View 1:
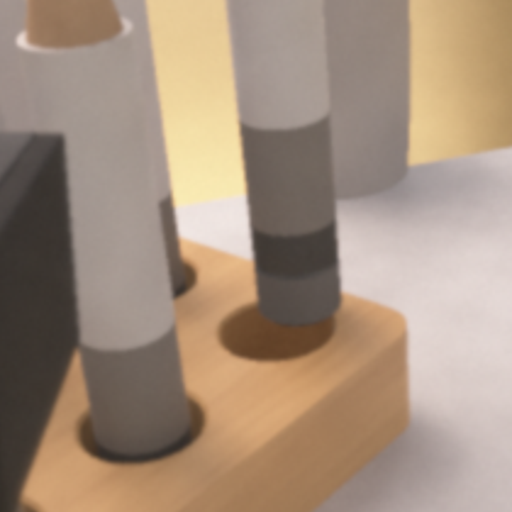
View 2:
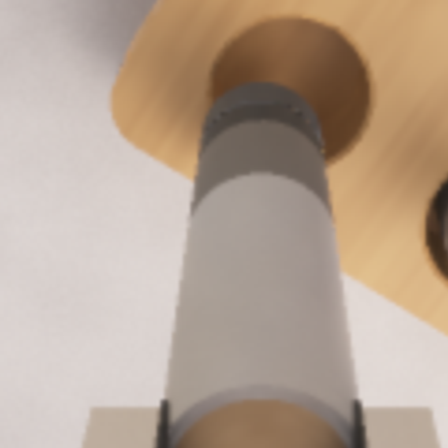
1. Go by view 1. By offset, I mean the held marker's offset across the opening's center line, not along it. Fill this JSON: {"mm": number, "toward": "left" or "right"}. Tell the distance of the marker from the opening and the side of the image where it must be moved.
{"mm": 5.5, "toward": "left"}

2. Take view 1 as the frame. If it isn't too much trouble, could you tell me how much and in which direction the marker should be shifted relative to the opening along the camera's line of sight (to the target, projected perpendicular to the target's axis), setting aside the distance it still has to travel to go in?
5.4 mm toward the camera

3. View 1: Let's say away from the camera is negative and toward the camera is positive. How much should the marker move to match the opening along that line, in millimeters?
+5.4 mm
